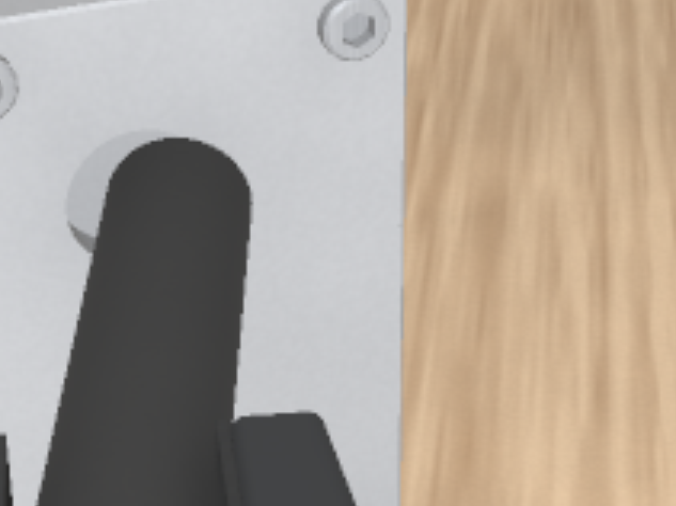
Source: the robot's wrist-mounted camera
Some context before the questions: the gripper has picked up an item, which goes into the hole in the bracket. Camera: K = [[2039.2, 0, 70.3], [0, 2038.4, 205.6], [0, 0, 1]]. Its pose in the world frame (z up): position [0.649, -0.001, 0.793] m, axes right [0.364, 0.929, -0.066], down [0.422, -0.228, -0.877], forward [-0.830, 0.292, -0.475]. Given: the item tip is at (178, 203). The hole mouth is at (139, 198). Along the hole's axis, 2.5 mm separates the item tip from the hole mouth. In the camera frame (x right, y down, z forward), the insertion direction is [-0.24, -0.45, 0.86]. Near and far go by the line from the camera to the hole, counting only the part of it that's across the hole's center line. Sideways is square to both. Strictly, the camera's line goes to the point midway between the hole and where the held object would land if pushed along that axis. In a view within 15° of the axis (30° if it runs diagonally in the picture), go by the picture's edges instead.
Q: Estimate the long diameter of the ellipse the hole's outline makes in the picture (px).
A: 151

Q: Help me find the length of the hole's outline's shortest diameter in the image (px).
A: 128

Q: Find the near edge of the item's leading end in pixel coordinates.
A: (146, 143)

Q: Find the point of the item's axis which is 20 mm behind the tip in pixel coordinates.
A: (160, 321)

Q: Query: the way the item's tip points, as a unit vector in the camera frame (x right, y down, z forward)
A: [0.12, -0.47, 0.87]

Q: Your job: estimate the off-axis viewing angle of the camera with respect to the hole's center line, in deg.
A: 31

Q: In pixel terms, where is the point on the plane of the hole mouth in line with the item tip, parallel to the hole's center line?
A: (170, 190)

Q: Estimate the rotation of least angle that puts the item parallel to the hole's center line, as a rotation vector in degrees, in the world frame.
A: [0, 0, 21]

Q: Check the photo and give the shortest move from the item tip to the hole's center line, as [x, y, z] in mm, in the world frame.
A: [-0.4, -2.9, -0.2]

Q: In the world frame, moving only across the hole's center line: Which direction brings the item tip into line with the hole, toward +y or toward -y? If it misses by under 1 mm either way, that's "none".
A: -y

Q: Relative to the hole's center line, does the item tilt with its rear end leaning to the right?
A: no

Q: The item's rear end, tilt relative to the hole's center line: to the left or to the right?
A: left

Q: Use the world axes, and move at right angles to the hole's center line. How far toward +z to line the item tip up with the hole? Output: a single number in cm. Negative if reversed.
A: -0.02

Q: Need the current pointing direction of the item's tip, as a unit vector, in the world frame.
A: [-0.88, 0.47, -0.01]

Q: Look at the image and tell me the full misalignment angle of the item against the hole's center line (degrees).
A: 21
